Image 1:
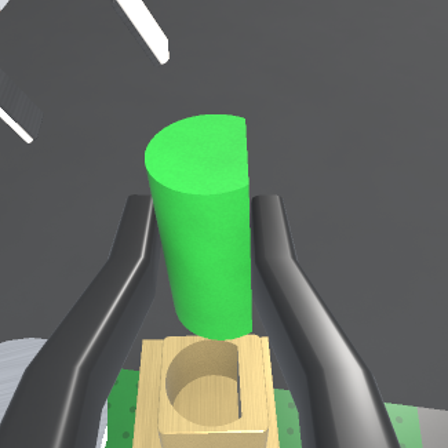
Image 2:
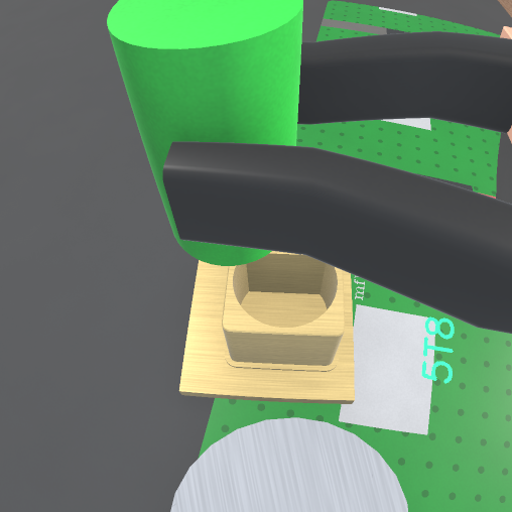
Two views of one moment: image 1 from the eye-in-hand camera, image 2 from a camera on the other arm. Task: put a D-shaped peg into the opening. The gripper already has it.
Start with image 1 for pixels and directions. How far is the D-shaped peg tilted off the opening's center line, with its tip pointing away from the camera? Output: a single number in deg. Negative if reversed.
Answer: 0
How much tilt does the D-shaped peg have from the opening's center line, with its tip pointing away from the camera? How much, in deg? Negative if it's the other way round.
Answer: 0
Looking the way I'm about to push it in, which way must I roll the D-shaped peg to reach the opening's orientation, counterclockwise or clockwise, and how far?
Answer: Counterclockwise, 2°.
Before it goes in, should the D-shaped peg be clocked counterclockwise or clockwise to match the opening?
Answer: counterclockwise
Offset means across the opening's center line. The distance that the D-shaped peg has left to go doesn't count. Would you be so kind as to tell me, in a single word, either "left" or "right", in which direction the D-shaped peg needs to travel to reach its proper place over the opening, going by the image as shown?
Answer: left
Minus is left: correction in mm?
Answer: -4.4 mm
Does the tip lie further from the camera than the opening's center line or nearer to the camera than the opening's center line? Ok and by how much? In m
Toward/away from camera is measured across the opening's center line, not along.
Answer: further, 0.0160 m
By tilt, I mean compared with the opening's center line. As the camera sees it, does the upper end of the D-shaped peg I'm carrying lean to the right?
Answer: No
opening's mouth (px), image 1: (212, 380)
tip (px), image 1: (222, 297)
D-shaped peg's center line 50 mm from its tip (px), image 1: (213, 190)
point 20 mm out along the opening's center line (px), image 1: (211, 350)
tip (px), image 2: (230, 213)
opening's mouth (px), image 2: (285, 279)
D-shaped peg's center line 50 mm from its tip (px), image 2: (211, 61)
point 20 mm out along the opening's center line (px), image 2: (286, 244)
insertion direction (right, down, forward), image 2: [0.03, 0.52, 0.86]
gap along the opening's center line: 0.0281 m
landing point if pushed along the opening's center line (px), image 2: (237, 266)
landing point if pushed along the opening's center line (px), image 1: (223, 341)
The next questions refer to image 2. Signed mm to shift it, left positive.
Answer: -15.5 mm
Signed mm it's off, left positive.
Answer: 15.5 mm
